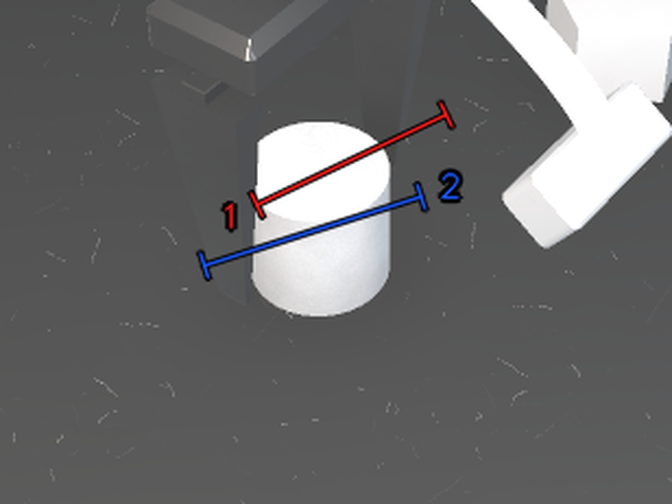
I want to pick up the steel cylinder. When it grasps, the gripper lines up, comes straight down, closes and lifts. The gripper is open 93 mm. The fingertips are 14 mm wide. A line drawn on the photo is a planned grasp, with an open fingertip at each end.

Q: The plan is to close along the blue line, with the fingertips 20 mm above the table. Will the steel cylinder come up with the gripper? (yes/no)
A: yes
